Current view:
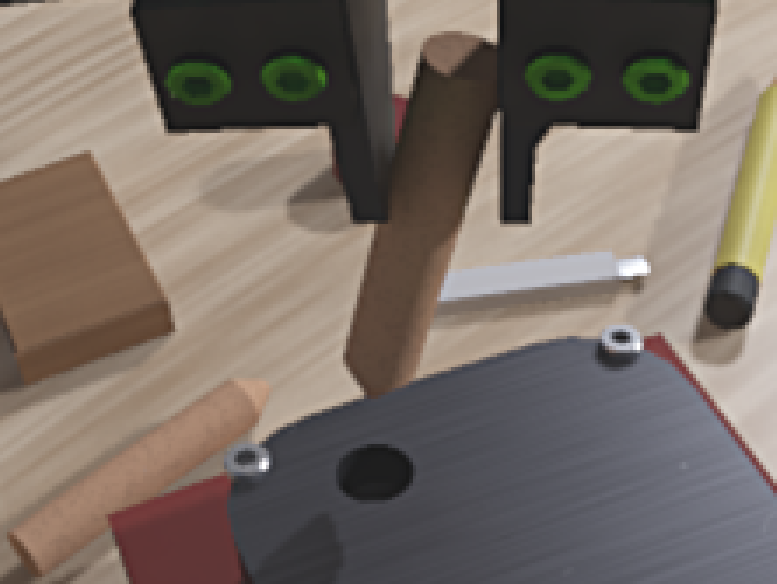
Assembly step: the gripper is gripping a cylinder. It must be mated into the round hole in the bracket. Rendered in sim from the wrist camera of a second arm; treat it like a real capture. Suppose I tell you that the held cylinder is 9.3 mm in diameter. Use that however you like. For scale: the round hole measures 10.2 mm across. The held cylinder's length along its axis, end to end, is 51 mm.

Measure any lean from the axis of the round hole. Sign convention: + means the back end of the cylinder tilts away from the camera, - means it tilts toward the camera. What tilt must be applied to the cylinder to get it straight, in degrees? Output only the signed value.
+2.8
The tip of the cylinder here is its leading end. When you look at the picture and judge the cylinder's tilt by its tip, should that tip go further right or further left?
The tip should go further right.
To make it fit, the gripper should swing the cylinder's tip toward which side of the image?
Right
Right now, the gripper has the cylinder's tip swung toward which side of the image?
Left
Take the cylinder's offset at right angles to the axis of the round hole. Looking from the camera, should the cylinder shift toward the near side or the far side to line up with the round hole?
Near side
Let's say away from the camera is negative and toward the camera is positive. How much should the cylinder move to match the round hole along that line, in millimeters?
+5.0 mm
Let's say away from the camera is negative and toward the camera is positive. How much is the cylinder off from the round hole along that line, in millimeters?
-5.0 mm
